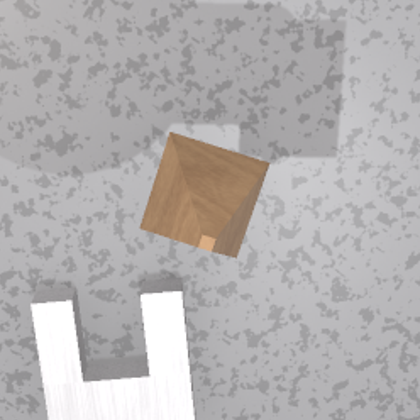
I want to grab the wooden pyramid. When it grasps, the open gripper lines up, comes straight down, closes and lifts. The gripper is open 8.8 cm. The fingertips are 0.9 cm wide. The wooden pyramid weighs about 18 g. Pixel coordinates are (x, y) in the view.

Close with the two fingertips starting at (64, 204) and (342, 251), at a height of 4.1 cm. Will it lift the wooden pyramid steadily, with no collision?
Yes
